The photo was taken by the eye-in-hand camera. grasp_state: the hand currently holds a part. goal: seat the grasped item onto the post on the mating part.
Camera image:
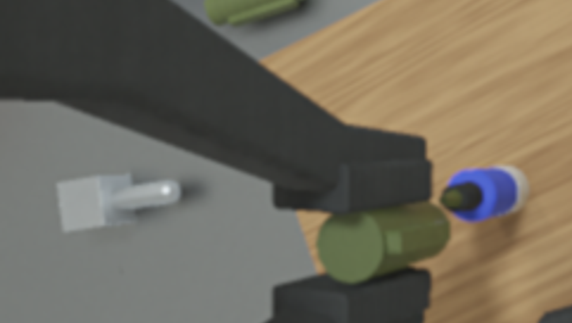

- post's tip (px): x=443, y=200
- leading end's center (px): x=422, y=229
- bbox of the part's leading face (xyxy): [395, 200, 451, 259]
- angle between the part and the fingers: 8 degrees
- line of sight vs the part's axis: 20 degrees
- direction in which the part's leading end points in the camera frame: [0.35, -0.02, 0.94]
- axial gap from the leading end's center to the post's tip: 11.4 mm
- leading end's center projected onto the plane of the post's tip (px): x=443, y=224
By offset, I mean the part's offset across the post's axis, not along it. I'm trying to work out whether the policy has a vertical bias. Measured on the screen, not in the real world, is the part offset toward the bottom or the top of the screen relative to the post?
Bottom
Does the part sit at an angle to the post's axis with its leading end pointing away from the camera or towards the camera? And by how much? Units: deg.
1 degree away
